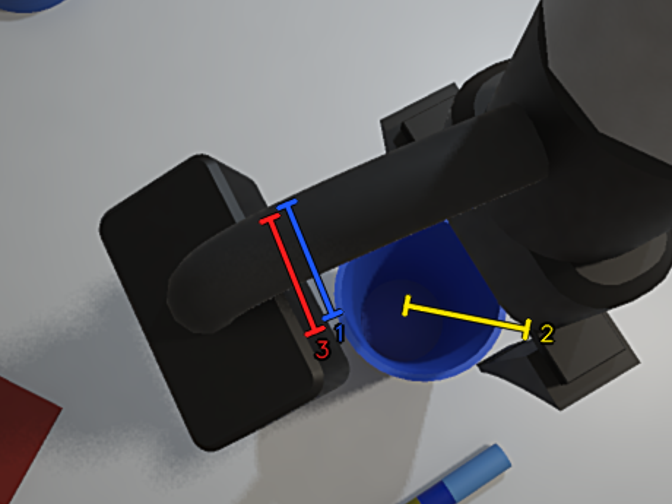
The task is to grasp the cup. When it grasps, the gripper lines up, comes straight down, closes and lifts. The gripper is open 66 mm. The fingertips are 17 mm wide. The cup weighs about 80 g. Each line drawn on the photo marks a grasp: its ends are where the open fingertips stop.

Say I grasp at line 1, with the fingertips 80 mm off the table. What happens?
A finger hits the cup on the way in.
